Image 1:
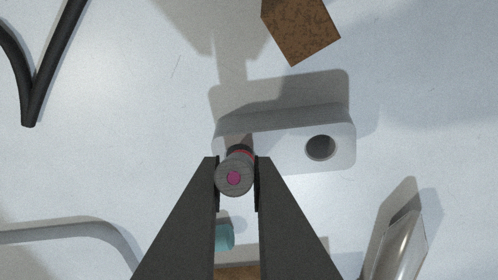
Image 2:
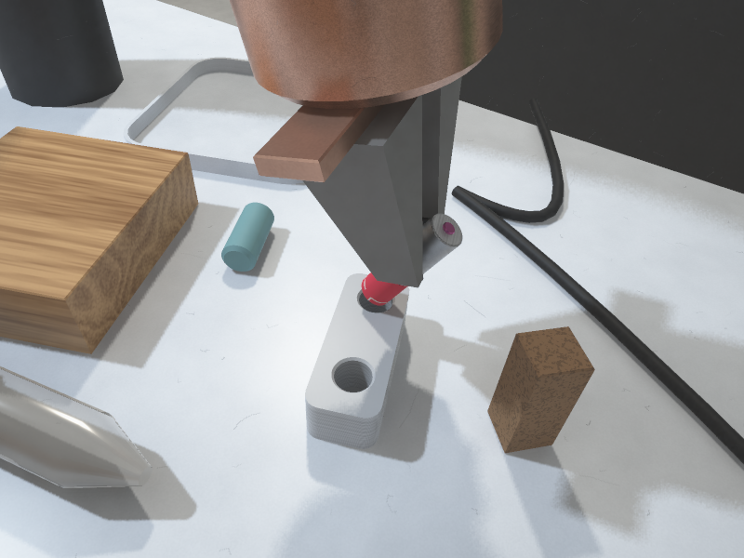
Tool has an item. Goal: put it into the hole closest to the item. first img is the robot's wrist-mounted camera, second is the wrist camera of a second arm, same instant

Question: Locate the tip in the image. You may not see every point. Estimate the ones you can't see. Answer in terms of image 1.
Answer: (240, 163)

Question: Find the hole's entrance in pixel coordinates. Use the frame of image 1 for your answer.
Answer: (240, 156)

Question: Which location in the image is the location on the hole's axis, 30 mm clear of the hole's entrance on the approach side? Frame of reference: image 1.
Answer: (235, 195)

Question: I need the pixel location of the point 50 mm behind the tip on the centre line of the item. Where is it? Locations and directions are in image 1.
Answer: (233, 177)

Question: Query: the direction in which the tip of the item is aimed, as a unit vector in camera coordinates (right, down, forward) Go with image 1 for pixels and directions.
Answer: [0.02, -0.03, 1.00]

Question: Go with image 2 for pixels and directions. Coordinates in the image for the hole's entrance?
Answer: (376, 298)

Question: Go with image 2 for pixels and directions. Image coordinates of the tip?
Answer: (375, 290)

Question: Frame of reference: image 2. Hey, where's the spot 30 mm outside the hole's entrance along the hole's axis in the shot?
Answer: (380, 246)

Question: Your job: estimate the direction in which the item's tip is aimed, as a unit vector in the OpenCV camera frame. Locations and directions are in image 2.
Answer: [-0.52, 0.46, 0.72]

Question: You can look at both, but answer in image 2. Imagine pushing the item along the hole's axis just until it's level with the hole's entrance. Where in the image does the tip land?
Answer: (374, 299)

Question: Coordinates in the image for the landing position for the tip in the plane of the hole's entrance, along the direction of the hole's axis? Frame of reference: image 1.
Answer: (241, 157)

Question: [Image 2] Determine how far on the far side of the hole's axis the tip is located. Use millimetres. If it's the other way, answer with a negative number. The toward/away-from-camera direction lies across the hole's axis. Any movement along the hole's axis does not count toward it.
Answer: -0.6

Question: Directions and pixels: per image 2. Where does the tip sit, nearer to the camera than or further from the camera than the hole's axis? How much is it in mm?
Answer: nearer, 0.6 mm

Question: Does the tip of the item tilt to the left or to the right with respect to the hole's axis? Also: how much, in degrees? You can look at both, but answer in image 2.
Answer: left, 29°

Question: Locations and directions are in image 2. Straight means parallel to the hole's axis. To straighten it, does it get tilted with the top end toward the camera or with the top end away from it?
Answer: Top away

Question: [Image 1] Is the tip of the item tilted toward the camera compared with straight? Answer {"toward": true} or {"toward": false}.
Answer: {"toward": false}

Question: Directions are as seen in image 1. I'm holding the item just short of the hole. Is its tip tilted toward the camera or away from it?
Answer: Away from the camera.
